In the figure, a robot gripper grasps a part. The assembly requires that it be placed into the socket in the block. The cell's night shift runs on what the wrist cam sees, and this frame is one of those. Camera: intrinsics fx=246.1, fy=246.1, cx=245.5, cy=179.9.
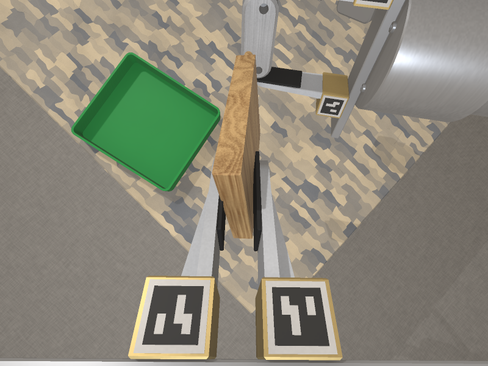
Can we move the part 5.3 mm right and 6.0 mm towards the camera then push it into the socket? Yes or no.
No. Tilt the part's rear end 4 deg right, pivoting on its tip. Twist it 8 deg clockwise, as seen from its rear end. Then make that move, and guide it straight in.
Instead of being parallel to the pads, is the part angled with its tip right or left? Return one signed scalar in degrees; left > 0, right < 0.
-5
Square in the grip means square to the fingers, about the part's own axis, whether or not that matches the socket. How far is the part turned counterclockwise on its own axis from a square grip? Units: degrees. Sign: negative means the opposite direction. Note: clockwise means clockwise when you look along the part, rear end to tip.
7
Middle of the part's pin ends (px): [251, 87]
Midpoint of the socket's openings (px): [260, 42]
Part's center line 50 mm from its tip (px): [242, 161]
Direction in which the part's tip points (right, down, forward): [0.08, -0.81, 0.58]
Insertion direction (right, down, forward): [0.02, -0.82, 0.57]
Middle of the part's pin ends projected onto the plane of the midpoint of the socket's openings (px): [251, 53]
